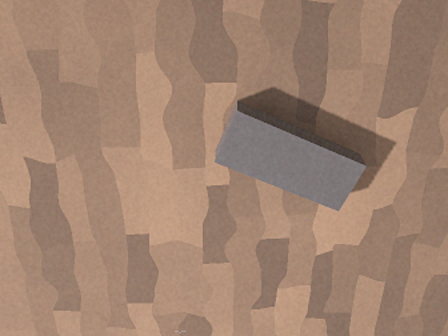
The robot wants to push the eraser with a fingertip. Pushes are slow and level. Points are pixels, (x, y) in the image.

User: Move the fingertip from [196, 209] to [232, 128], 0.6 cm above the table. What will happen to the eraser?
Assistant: It slides, and turns clockwise by about 35° (seen from above).
